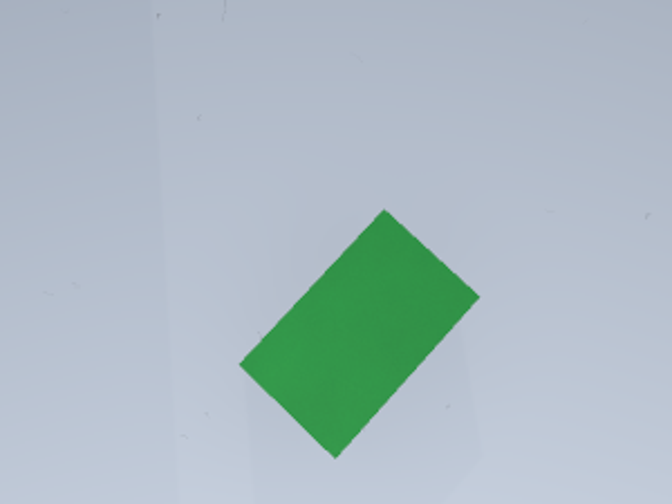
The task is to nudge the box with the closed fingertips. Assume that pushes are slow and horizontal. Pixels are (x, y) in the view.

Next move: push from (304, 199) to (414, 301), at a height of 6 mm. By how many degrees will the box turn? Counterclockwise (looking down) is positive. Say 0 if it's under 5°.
-39
